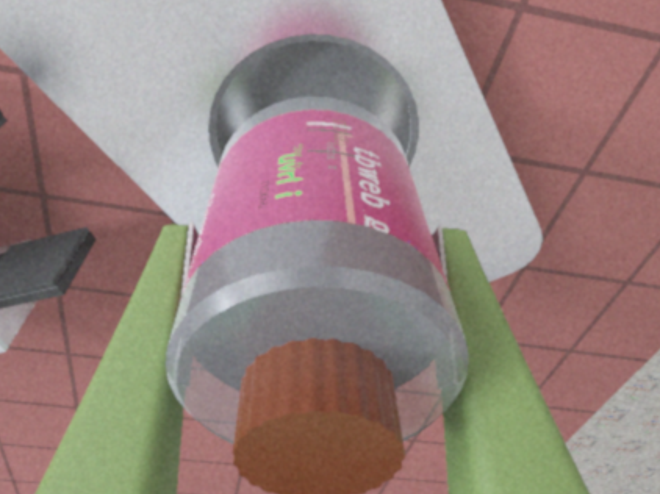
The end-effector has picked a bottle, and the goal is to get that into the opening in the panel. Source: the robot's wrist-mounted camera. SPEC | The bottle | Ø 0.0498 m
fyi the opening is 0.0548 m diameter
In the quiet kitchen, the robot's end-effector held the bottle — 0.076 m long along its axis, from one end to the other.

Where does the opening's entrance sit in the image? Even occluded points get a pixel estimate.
(313, 140)
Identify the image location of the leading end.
(313, 182)
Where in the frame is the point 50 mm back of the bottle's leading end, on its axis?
(316, 324)
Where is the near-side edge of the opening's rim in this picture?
(311, 42)
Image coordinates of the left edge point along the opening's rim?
(216, 142)
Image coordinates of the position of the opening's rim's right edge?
(411, 138)
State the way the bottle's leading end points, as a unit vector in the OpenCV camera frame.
[-0.01, -0.59, 0.81]
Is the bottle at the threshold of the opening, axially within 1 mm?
No
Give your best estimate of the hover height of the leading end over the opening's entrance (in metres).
0.0125 m
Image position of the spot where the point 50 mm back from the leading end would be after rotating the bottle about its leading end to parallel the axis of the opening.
(316, 330)
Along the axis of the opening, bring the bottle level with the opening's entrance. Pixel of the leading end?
(313, 158)
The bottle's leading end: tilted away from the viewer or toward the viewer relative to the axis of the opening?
Away
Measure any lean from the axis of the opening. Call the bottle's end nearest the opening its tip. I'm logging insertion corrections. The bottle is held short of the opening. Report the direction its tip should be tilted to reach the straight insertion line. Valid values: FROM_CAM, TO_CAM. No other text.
TO_CAM
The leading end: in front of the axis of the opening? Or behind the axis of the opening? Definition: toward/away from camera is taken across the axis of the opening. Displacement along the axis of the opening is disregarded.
Behind
